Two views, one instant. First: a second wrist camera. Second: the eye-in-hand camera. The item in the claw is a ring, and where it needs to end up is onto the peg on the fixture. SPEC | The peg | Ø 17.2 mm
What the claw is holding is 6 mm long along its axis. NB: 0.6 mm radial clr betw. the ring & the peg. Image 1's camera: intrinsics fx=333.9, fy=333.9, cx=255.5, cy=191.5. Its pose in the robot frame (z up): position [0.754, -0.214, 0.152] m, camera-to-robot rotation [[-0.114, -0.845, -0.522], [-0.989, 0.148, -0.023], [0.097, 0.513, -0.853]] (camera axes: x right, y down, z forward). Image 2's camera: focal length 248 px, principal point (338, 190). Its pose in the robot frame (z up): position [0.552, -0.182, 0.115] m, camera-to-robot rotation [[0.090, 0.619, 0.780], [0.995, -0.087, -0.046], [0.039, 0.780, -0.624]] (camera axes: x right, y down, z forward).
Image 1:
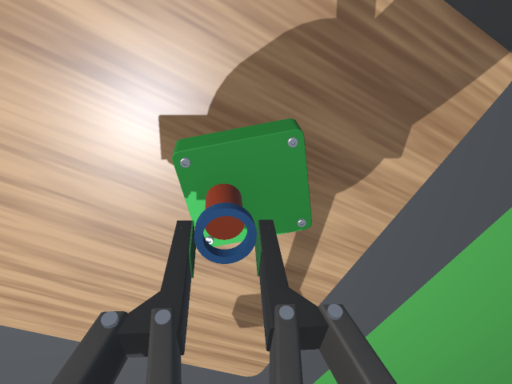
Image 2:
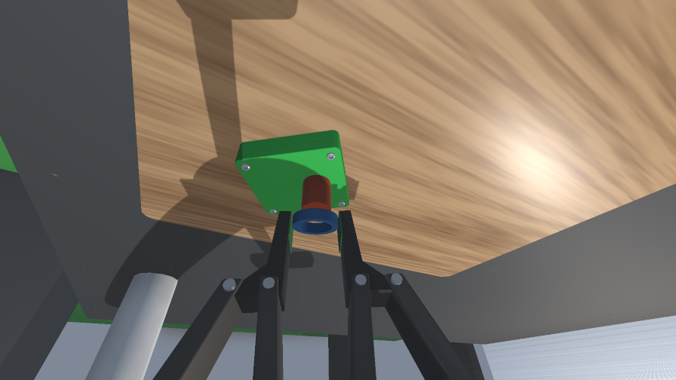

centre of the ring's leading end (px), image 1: (225, 230)
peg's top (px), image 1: (224, 224)
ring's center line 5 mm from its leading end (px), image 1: (225, 235)
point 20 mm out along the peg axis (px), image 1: (225, 255)
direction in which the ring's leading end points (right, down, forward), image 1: [-0.12, -0.35, 0.93]
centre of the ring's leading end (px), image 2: (315, 217)
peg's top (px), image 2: (316, 211)
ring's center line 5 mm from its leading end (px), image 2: (315, 225)
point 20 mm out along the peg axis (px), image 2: (315, 243)
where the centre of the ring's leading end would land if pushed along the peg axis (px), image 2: (315, 210)
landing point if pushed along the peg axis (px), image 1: (225, 224)
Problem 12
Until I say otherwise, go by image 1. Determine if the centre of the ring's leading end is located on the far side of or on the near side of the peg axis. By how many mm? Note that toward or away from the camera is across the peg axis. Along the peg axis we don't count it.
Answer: 0 mm
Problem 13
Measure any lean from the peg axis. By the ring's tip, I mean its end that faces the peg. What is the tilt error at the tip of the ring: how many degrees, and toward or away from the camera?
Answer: 10° away from the camera
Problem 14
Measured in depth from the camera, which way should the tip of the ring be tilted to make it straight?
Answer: Toward the camera
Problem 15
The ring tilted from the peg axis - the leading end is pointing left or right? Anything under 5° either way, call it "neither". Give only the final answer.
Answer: neither
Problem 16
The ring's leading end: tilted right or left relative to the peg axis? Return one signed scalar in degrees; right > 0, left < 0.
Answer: -1
